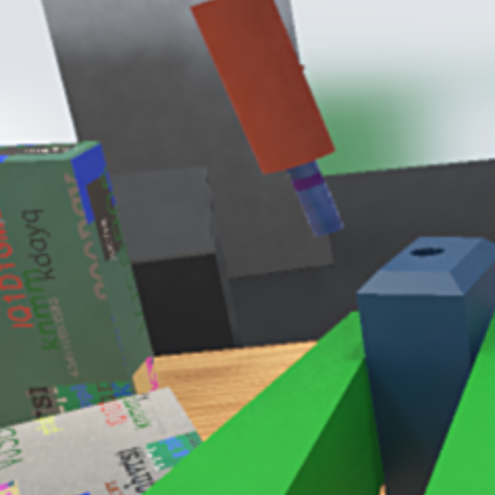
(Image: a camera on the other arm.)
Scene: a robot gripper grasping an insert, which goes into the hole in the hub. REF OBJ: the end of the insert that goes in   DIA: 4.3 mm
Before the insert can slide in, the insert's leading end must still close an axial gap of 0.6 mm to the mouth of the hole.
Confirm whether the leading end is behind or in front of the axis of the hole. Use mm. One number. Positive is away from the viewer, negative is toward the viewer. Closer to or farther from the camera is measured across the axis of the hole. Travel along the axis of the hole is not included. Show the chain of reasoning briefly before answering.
Leading end at (329, 231), hole at (427, 251)
Gap along the axis ≈ 0.6 mm
Pushed straight in, it lands at (330, 235)
Its miss has a component of 24.8 px away from the viewer
Scale that way ≈ 1.83 px/mm
Offset = 24.8 / 1.83 = 13.6 mm
So: 13.6
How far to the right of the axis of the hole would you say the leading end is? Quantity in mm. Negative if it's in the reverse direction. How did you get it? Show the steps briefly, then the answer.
Leading end at (329, 231), hole at (427, 251)
Gap along the axis ≈ 0.6 mm
Pushed straight in, it lands at (330, 235)
Its miss has a component of 94.6 px to the left
Scale that way ≈ 7.3 px/mm
Offset = 94.6 / 7.3 = 13.0 mm
So: -13.0
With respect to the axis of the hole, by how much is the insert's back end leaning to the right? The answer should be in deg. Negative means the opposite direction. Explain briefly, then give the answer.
Leading end at (329, 231)
30 mm back along its center line: (242, 26)
If it were straight, that would be at (297, 19)
The difference has a component of 57.5 px to the left
At about 7.92 px/mm, that's 57.5 / 7.92 = 7.3 mm
Its back end leans asin(7.3 / 30) = 14° that way, so its leading end points to the right
So: -14
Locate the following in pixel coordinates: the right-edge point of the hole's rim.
(444, 249)
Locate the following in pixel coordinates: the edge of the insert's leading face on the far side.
(329, 228)
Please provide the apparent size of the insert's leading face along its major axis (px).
30
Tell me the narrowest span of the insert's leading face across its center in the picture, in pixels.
5
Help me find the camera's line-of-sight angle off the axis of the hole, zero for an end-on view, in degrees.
74
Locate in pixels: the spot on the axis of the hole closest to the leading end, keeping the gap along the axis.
(427, 247)
